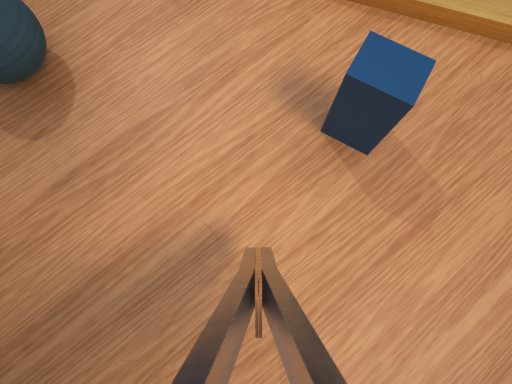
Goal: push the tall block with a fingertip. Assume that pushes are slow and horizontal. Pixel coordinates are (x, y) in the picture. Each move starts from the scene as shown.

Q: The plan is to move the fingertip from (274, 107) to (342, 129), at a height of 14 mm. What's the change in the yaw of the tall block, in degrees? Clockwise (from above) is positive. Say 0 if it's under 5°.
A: -34

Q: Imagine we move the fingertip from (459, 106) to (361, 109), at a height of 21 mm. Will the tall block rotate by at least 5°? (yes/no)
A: yes
